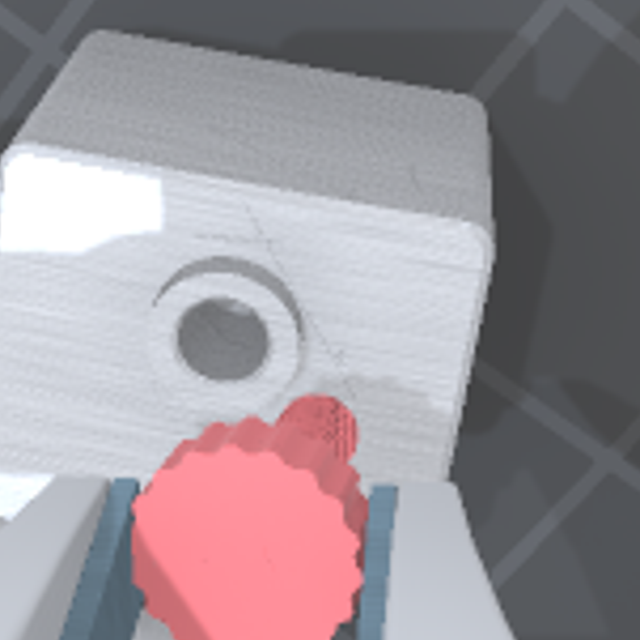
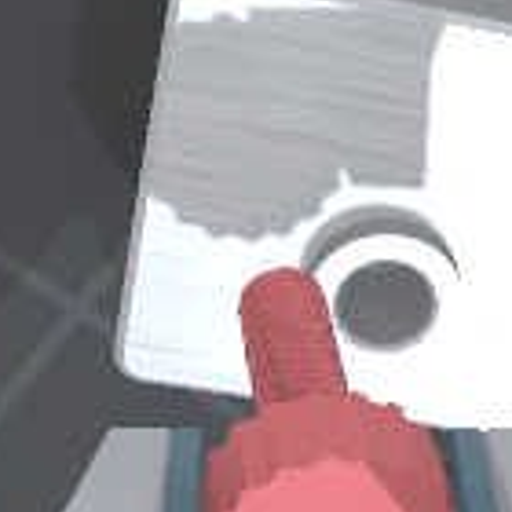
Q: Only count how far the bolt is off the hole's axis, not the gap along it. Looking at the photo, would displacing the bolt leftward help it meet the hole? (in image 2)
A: No
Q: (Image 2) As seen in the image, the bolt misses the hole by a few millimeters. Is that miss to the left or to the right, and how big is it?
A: To the left, 9.5 mm
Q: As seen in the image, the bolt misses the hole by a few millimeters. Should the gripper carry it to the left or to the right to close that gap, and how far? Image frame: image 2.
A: To the right, 9.5 mm
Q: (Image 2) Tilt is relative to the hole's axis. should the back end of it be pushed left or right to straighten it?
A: left
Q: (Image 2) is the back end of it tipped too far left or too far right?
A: right
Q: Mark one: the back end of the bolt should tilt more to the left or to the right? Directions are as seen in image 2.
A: left
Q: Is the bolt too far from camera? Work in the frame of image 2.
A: No
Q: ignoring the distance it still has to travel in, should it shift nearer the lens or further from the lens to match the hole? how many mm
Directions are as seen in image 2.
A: further from the lens, 5.8 mm
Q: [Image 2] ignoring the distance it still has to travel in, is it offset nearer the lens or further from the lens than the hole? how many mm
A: nearer the lens, 5.8 mm
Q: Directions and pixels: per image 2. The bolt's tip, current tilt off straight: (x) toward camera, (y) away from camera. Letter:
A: x
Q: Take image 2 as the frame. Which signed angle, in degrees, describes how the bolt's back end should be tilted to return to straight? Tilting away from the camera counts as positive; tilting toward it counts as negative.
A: -10°
